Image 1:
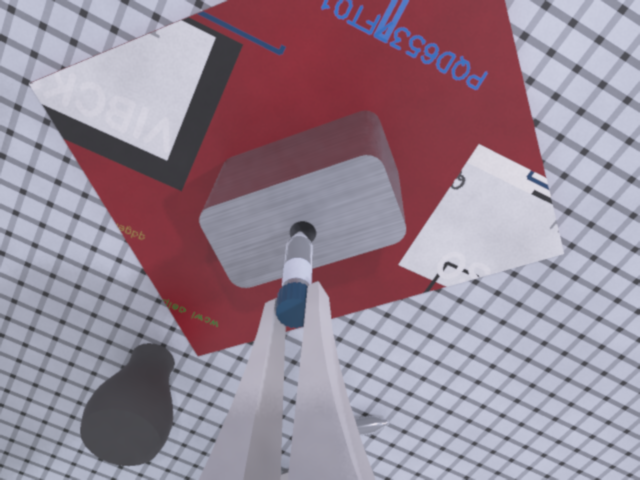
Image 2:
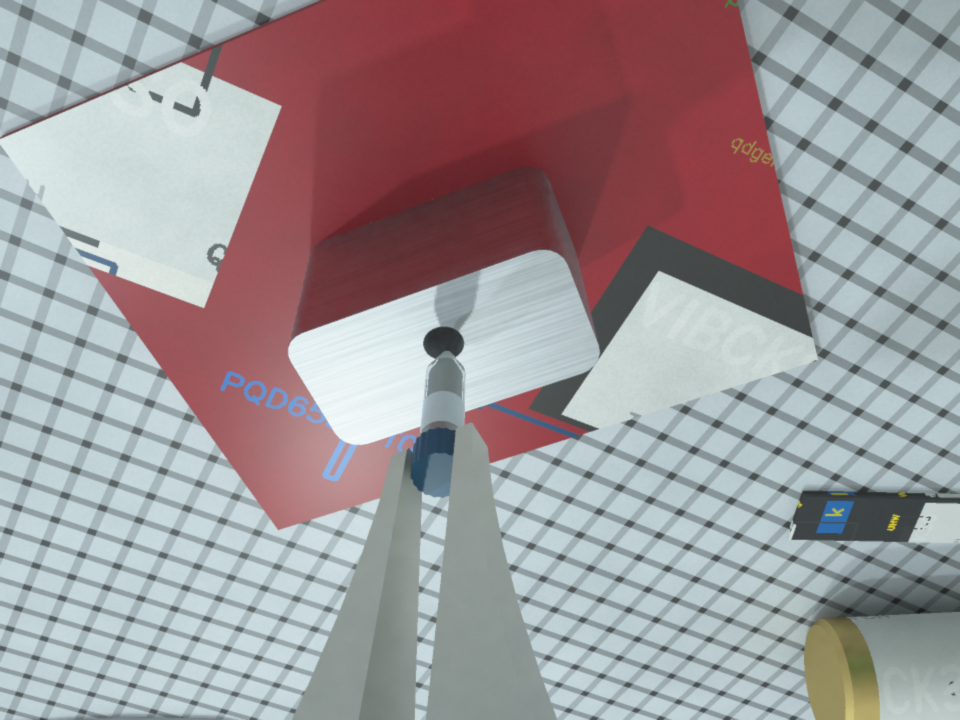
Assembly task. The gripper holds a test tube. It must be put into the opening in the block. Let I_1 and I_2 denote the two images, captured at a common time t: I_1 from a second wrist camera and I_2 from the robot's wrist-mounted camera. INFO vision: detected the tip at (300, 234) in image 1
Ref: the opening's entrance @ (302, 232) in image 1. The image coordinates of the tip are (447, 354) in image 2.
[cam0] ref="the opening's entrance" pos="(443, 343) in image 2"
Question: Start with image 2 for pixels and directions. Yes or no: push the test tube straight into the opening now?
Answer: No. Swing the test tube's back end 2° to the right and 2° away from the viewer, pivoting on its tip. Shift the test tube 0.7 mm to the left and 1.1 mm toward the viewer. Then slide it straight in.
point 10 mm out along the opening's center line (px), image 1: (300, 247)
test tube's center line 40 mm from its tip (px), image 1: (295, 308)
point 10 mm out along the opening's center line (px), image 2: (443, 369)
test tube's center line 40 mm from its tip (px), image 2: (439, 467)
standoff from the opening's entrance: 3.0 mm
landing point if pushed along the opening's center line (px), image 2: (446, 347)
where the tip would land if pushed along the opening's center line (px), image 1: (300, 230)

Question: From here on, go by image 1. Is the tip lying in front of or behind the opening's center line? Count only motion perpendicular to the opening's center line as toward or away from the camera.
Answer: in front
